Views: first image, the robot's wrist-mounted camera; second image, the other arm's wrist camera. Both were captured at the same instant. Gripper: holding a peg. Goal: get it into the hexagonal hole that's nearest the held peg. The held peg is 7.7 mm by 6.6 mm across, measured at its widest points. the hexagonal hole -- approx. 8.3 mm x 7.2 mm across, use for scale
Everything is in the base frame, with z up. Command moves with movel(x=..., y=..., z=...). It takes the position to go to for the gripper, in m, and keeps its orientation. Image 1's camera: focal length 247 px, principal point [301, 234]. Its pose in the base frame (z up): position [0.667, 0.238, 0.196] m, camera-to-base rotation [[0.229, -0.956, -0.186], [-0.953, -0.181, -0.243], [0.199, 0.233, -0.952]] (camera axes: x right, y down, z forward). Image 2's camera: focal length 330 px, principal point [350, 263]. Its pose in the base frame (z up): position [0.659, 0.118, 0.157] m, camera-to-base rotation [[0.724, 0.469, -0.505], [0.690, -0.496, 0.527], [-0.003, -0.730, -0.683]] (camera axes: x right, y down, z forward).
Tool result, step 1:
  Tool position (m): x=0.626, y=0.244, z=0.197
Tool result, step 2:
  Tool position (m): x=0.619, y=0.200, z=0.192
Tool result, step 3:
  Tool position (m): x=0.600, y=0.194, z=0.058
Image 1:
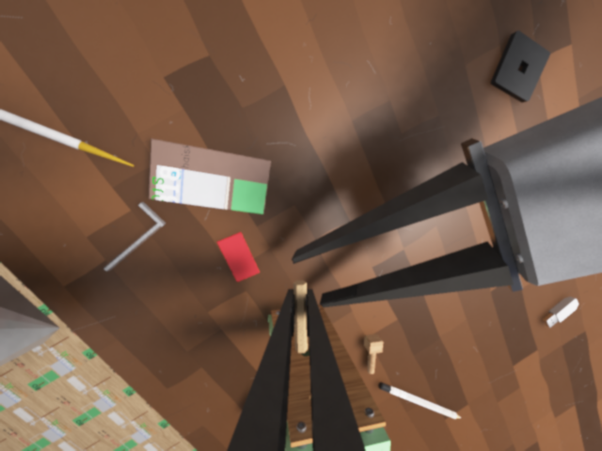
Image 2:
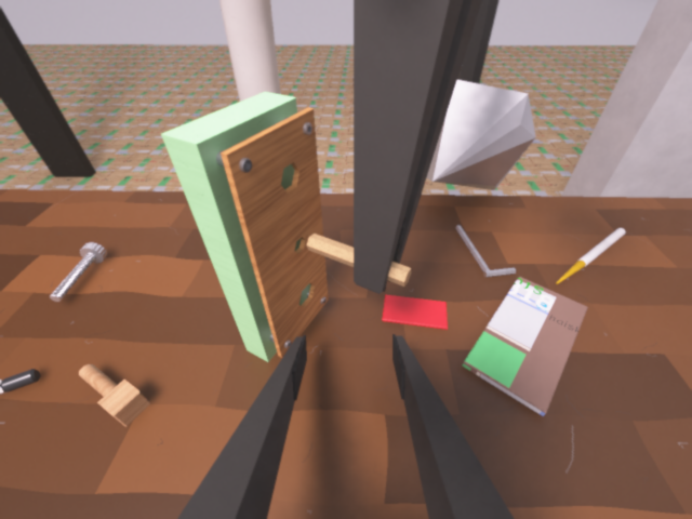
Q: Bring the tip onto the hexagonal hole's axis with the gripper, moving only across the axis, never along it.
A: movel(x=0.601, y=0.191, z=0.057)
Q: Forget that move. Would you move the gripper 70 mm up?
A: movel(x=0.600, y=0.194, z=0.128)
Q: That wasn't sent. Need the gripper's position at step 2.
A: x=0.619, y=0.200, z=0.192
